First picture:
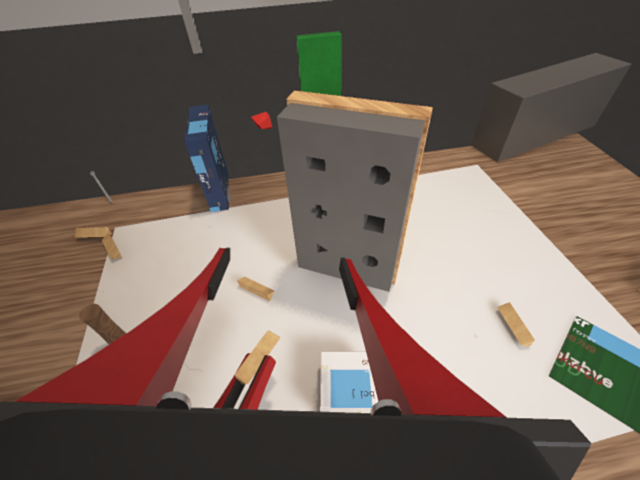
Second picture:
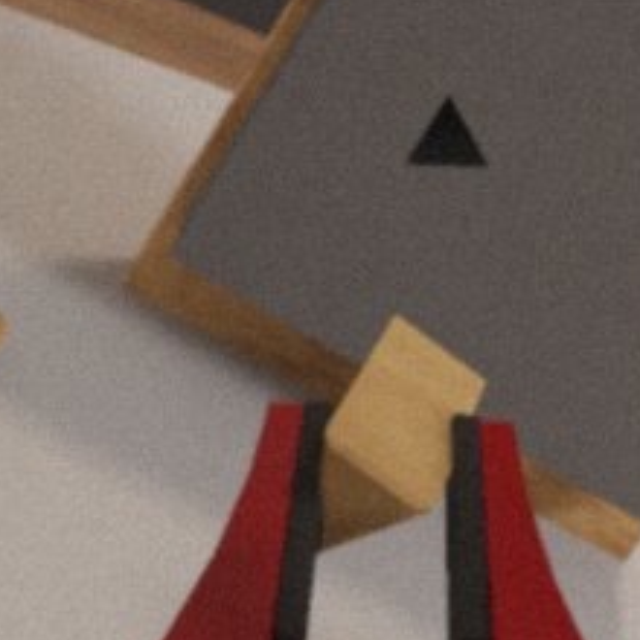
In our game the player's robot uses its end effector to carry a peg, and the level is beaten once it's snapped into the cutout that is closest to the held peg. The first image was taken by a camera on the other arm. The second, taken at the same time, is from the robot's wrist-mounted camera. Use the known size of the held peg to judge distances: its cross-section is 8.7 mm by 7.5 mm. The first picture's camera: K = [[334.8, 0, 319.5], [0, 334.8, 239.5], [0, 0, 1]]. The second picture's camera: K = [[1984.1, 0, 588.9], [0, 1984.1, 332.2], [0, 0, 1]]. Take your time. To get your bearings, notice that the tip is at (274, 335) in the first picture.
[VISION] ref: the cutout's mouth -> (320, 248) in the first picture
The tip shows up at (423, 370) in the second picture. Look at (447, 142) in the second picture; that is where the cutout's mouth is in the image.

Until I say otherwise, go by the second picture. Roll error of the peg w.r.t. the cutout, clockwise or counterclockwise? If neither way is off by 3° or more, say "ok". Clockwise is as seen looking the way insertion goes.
Counterclockwise

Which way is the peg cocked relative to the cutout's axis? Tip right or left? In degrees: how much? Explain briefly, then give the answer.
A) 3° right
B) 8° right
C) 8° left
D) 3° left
Tip at (423, 370)
20 mm back along its center line: (379, 455)
If it were straight, that would be at (422, 481)
The difference has a component of 41.9 px left
At about 14.65 px/mm, that's 41.9 / 14.65 = 2.9 mm
Its back end leans asin(2.9 / 20) = 8° that way, so its tip points right
Answer: B

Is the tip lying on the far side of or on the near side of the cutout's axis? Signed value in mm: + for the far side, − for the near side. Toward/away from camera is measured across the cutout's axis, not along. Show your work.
The second picture: tip at (423, 370), cutout at (447, 142)
The first picture: tip at (274, 335), cutout at (320, 248)
Let g be the gap along the axis, d the offset away from the second picture's camera, and s the offset to the right in the second picture
s ≈ -2.5 mm
In the second picture it looks 17.7 mm out along the axis: 0.27 g + 0.96 d + 0.02 s = 17.7
In the first picture it looks 53.9 mm out along the axis: 0.79 g + 0.38 d - 0.48 s = 53.9
Solving: g = 66.9 mm, d = -0.3 mm
Answer: -0.3

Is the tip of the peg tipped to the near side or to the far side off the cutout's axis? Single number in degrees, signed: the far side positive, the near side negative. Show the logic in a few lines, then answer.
Tip at (423, 370)
20 mm back along its center line: (379, 455)
If it were straight, that would be at (422, 481)
The difference has a component of 25.1 px to the near side
At about 13.22 px/mm, that's 25.1 / 13.22 = 1.9 mm
Its back end leans asin(1.9 / 20) = 5° that way, so its tip points to the far side
Answer: 5
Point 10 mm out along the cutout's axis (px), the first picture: (315, 259)
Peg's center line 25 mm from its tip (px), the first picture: (246, 374)
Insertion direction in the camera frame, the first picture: [0.35, -0.70, 0.63]
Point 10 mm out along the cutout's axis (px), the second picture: (448, 168)
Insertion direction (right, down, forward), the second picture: [-0.08, -0.36, 0.93]
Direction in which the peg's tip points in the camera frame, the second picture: [0.07, -0.27, 0.96]
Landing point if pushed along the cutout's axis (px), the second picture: (424, 136)
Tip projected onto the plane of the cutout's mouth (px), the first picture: (317, 248)

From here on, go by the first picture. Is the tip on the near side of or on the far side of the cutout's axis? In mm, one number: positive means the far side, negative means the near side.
1.6

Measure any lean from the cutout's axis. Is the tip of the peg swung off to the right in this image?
Yes.

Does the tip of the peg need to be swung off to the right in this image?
No.
